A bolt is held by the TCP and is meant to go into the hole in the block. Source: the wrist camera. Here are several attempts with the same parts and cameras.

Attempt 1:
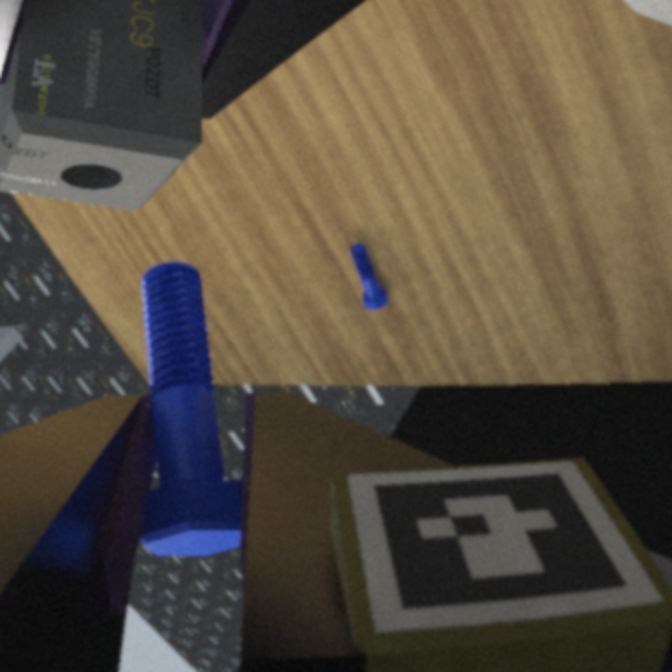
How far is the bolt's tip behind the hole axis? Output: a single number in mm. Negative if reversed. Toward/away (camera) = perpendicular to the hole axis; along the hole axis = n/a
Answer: -4.9
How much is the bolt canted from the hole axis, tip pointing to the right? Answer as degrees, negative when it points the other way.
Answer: -4
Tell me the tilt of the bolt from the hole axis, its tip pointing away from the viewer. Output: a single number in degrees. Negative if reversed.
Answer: 15

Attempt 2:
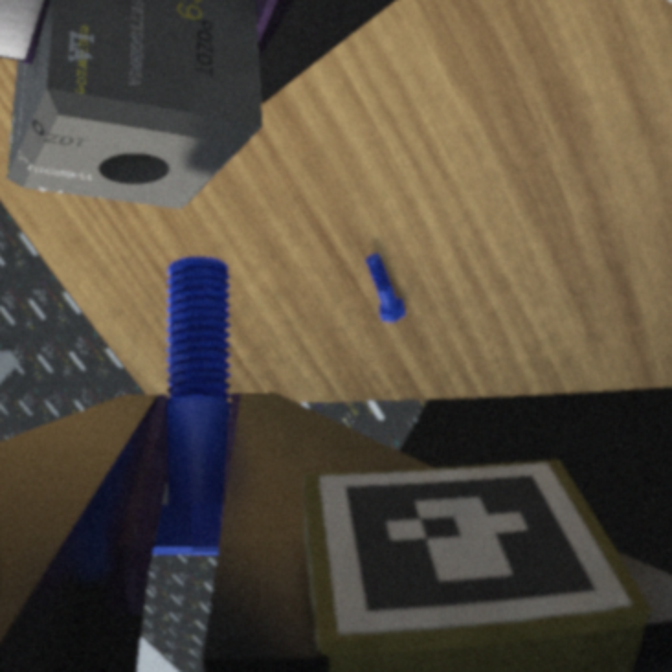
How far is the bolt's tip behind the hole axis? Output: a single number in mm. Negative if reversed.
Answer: 5.7
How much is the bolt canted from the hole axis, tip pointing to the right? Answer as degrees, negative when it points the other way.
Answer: 2
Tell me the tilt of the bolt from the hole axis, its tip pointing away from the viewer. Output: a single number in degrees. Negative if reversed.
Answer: 1

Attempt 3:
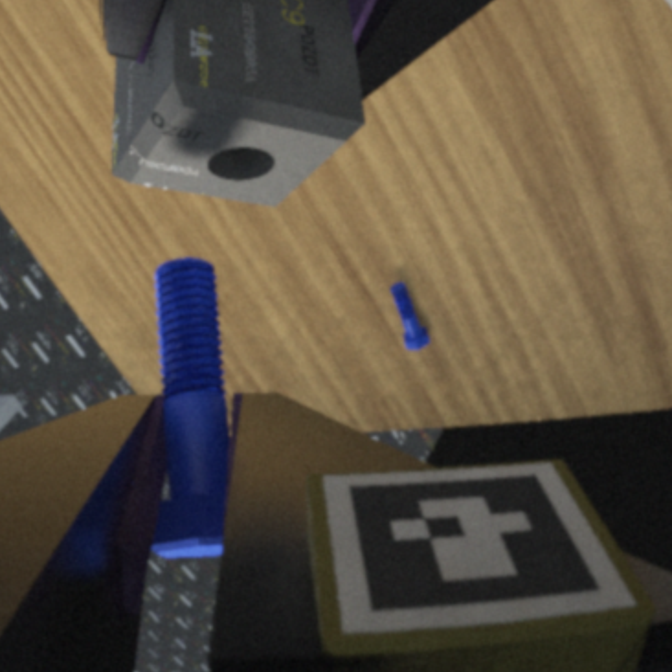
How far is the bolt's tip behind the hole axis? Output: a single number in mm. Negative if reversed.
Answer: 3.3
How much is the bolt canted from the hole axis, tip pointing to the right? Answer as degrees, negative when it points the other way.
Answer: -2
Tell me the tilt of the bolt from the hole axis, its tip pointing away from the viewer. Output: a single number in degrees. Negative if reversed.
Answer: 2

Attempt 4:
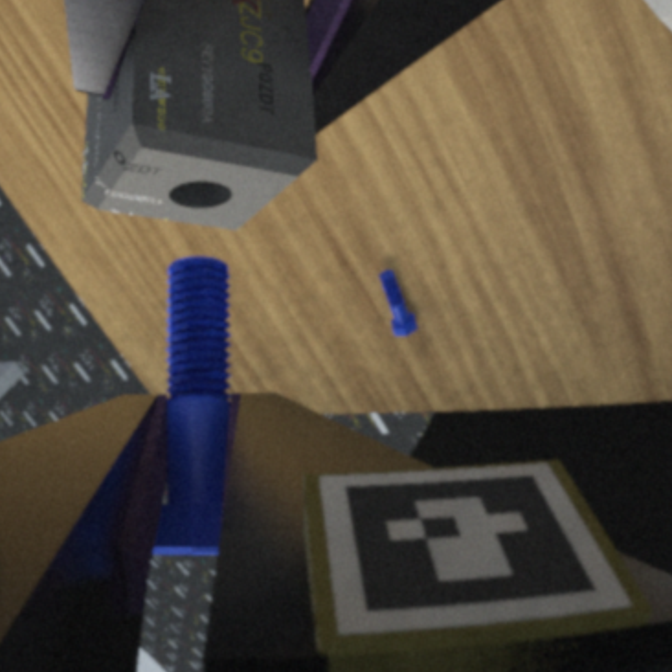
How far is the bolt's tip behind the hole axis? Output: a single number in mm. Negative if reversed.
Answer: -6.6
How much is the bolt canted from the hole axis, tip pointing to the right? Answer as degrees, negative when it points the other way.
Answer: 1
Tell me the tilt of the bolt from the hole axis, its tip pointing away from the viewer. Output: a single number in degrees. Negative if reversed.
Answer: 0

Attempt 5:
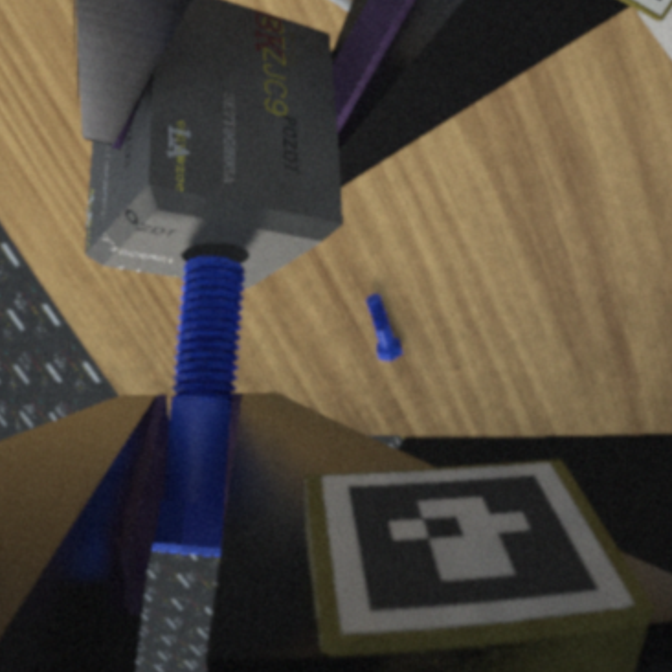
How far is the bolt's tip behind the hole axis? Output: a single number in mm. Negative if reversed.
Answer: -2.3
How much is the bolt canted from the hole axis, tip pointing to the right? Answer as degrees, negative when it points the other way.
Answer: 5

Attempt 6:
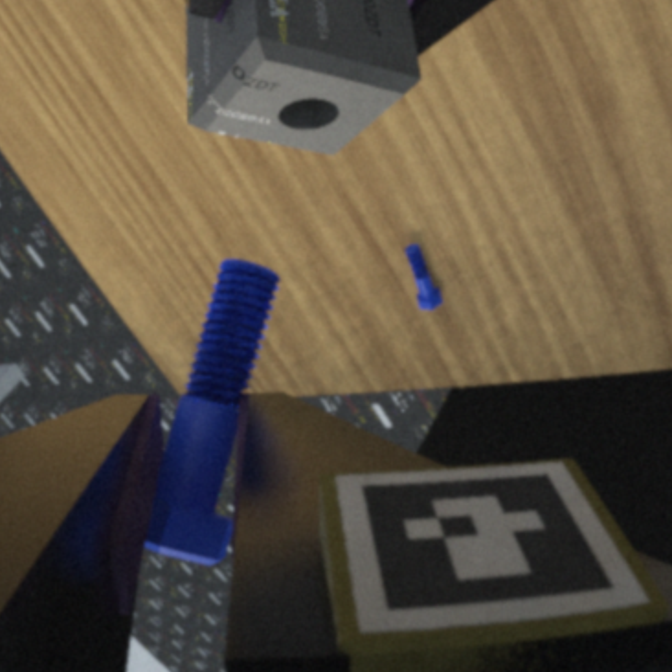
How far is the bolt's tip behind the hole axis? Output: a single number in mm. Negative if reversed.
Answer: -8.1
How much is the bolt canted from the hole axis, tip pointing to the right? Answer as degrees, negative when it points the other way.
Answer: 19
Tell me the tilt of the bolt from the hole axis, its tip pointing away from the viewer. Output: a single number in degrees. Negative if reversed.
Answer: -4

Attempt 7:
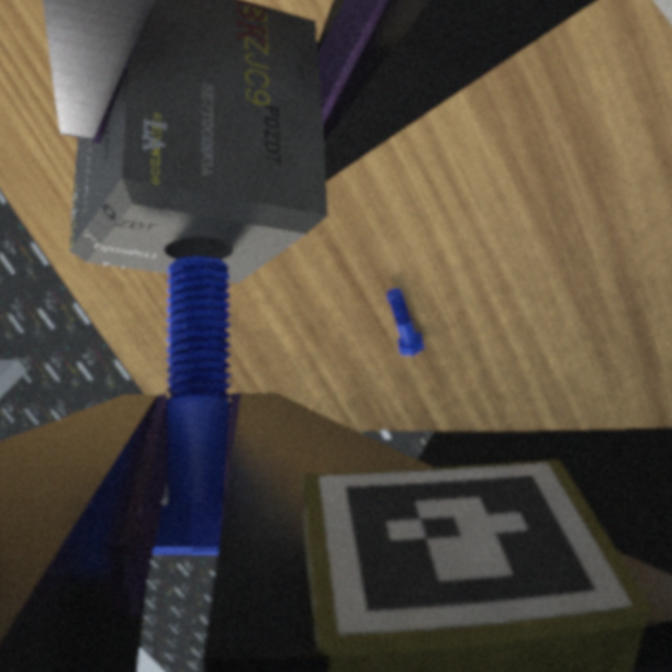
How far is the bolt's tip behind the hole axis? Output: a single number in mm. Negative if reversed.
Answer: 0.0
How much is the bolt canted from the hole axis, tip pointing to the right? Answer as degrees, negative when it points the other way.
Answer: 0
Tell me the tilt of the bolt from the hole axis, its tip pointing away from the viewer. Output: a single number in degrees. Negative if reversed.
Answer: 0

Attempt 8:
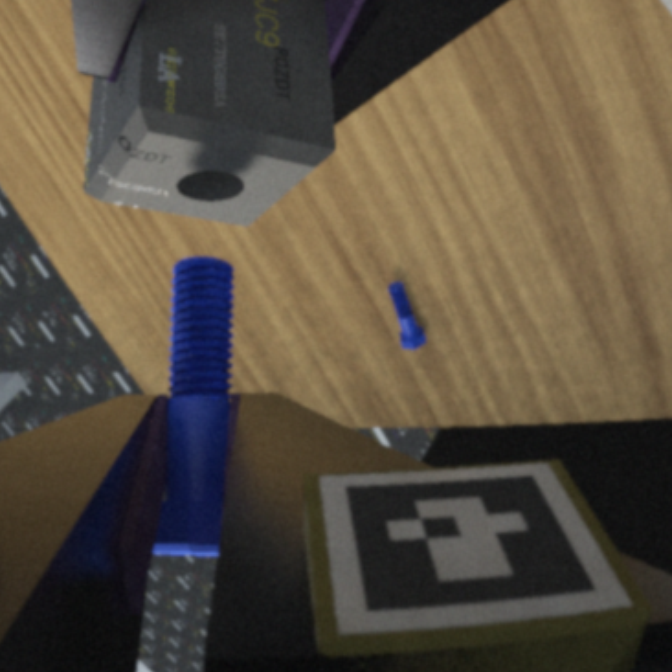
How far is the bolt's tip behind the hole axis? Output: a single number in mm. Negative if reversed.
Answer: 1.0
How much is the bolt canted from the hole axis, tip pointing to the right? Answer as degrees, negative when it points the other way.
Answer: 2
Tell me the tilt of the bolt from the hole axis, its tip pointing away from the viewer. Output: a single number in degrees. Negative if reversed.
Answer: 0
